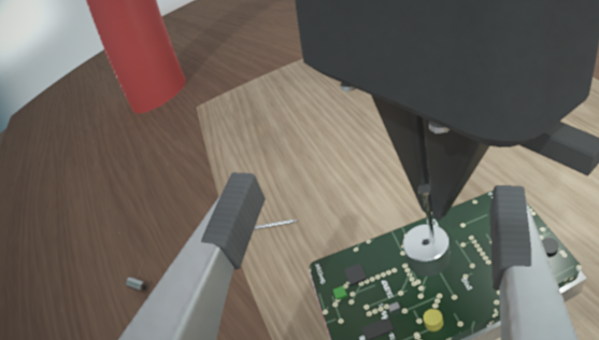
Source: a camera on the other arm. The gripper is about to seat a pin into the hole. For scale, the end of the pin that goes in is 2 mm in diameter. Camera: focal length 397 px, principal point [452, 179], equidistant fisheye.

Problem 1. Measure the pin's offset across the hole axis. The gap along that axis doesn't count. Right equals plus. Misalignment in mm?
2.8 mm
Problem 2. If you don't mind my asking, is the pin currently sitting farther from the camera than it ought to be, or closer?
closer
